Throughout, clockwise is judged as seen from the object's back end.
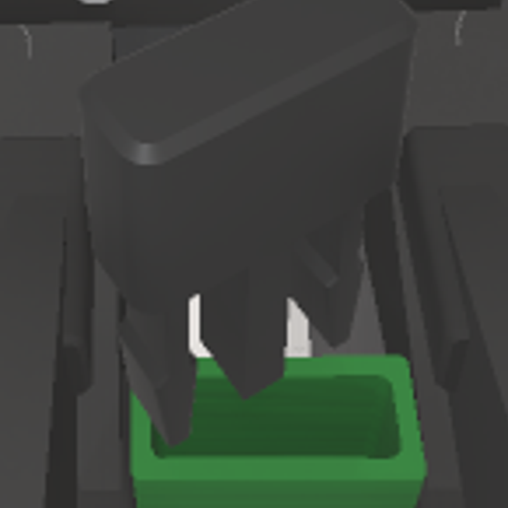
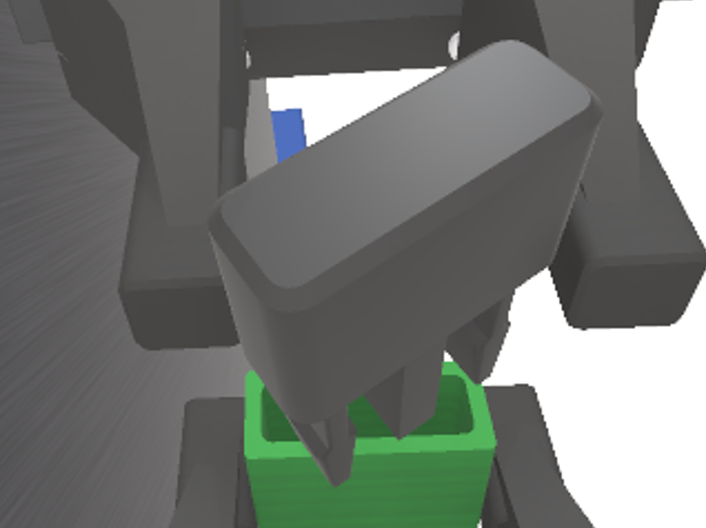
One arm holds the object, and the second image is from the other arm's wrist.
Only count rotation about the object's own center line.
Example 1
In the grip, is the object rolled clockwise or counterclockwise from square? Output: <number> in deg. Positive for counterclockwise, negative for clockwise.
32

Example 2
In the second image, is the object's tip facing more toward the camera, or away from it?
away
